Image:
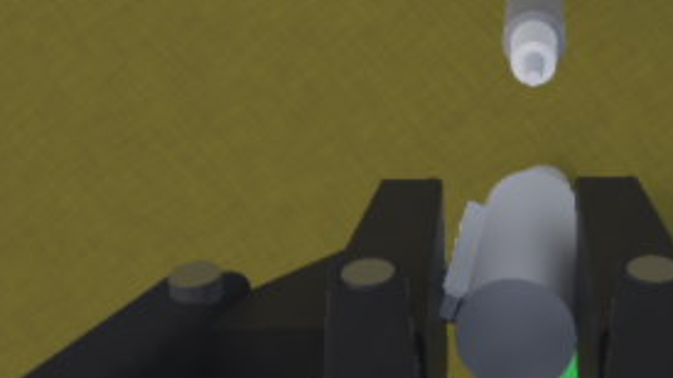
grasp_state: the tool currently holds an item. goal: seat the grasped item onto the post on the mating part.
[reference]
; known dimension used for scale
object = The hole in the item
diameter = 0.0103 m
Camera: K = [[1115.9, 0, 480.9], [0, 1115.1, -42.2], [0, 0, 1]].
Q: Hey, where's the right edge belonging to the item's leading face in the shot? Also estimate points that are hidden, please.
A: [580, 218]

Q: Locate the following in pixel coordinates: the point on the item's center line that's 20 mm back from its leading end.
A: [522, 285]

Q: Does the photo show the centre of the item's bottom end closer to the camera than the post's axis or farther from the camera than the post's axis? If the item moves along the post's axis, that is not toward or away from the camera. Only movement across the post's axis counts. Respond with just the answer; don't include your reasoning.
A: closer

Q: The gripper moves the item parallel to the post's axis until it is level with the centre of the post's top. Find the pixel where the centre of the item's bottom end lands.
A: [535, 60]

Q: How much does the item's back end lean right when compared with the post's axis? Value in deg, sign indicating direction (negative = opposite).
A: -3

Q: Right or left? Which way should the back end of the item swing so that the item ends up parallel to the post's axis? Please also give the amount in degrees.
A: 3° right

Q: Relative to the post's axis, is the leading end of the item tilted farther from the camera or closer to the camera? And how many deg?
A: 3° farther

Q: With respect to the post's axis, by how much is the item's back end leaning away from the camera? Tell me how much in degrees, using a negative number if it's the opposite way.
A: -3

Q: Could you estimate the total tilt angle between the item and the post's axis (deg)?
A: 4
